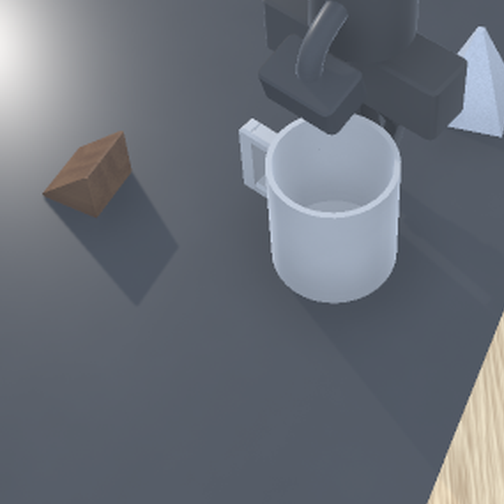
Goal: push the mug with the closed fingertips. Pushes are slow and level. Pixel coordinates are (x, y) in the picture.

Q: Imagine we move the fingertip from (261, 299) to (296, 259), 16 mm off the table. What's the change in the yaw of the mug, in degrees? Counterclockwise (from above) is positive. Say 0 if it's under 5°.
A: 0
